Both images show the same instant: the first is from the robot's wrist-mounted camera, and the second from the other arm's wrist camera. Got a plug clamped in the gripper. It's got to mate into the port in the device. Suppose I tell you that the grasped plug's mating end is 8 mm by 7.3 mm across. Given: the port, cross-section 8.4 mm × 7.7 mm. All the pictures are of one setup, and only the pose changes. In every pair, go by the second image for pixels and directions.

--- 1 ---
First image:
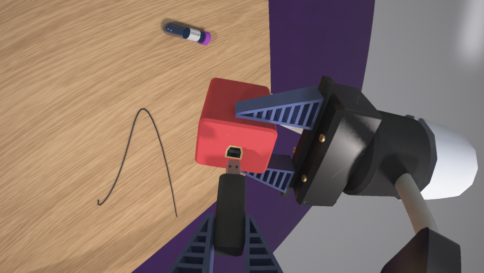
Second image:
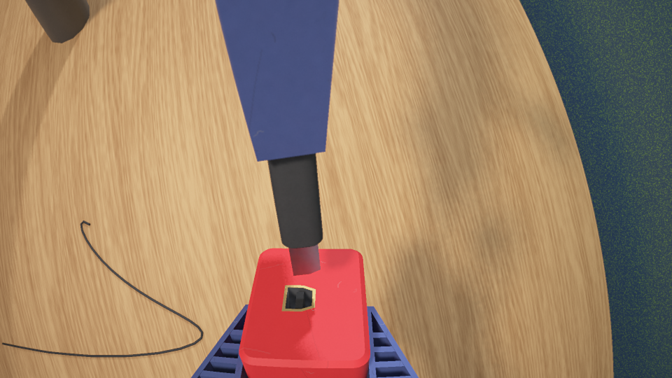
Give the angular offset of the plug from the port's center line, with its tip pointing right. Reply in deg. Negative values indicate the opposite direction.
3
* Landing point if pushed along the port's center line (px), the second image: (308, 297)
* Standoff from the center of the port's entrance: 14 mm

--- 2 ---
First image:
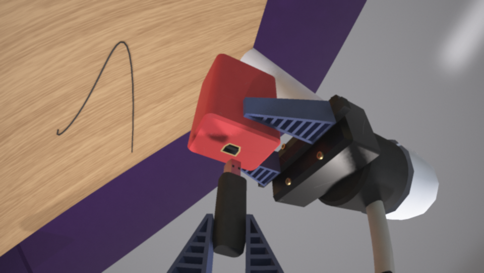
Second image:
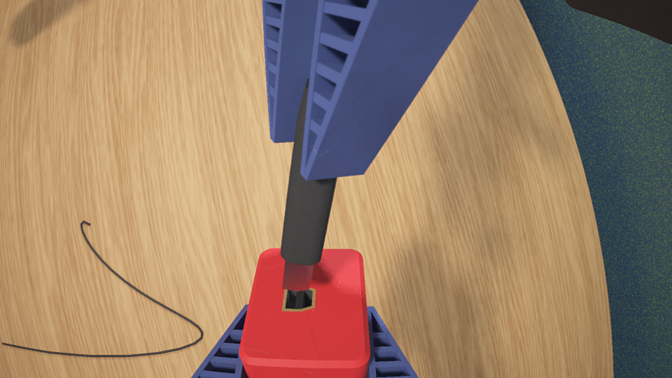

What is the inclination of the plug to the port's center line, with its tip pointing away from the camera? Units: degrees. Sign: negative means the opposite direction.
-2

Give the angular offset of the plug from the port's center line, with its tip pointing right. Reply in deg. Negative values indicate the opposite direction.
-10
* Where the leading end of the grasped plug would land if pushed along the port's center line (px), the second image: (298, 303)
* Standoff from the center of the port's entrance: 10 mm

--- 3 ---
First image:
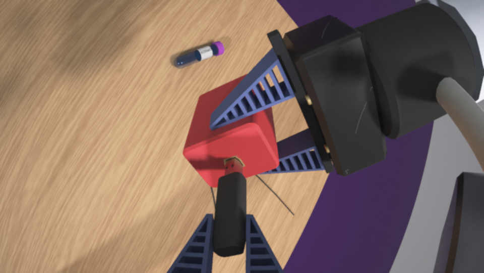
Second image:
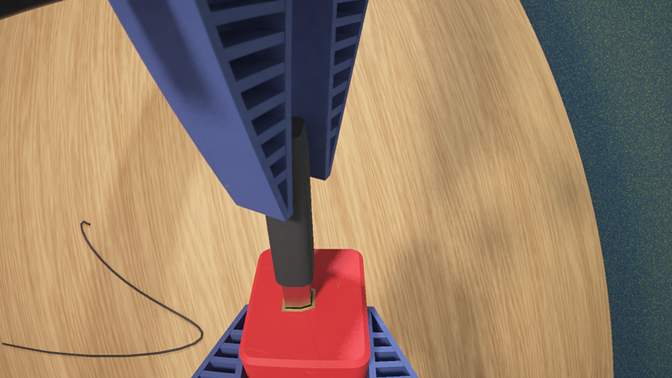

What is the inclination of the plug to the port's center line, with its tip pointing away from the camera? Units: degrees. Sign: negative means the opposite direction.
0

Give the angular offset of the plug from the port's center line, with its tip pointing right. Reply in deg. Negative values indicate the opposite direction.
0
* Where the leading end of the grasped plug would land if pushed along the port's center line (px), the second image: (298, 297)
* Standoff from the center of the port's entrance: 0 mm

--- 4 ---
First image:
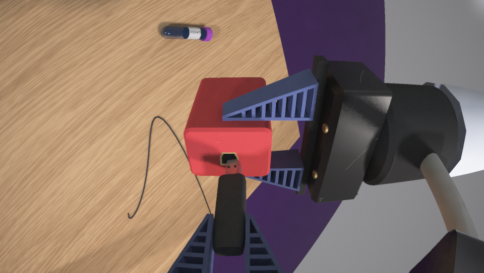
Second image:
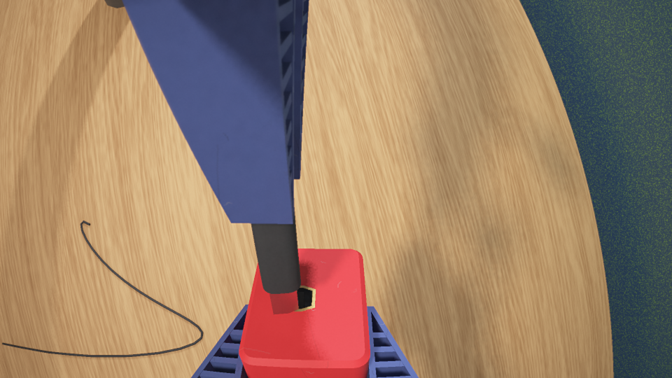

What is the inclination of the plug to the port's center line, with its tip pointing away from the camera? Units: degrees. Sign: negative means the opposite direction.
0

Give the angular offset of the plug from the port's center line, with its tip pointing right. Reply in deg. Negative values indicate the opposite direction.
0
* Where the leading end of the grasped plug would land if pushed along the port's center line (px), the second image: (285, 303)
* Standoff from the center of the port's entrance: 0 mm

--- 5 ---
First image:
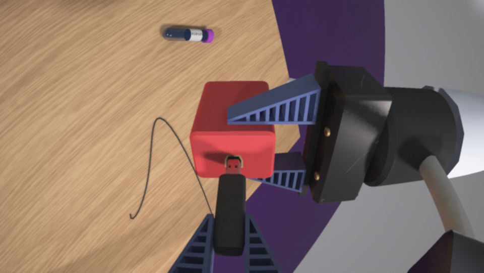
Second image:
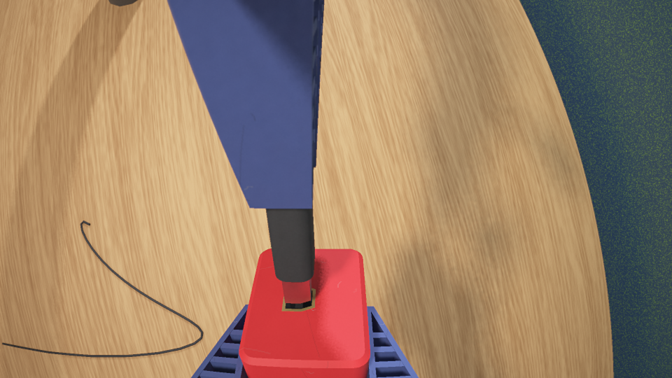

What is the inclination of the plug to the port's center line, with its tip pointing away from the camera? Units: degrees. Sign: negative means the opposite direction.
0

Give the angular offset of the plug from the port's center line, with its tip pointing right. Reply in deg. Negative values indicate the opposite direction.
0
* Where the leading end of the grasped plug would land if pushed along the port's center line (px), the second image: (299, 298)
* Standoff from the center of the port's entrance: 2 mm
